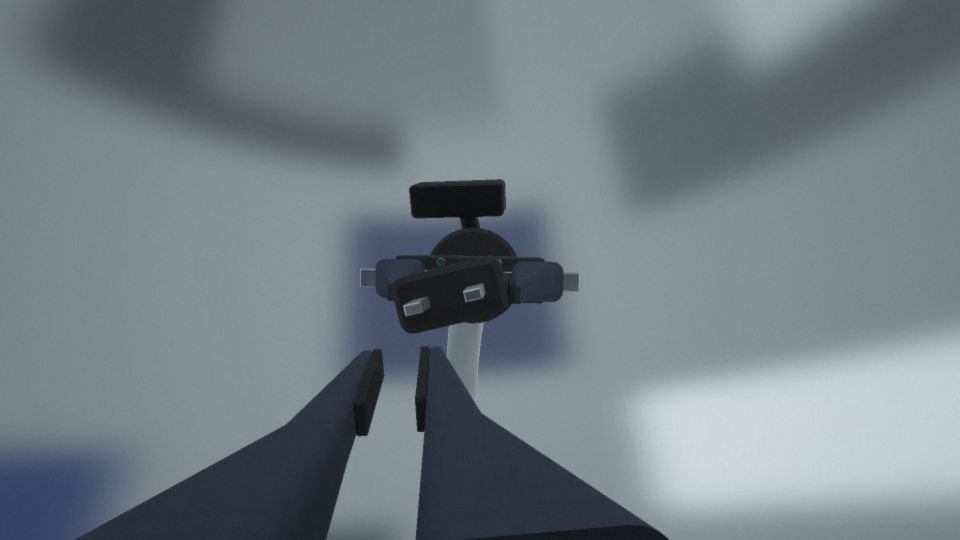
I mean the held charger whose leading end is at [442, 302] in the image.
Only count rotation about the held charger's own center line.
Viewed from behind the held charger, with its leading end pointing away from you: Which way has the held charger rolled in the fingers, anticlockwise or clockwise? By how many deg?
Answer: 14.7° clockwise

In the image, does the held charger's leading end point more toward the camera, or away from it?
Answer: Toward
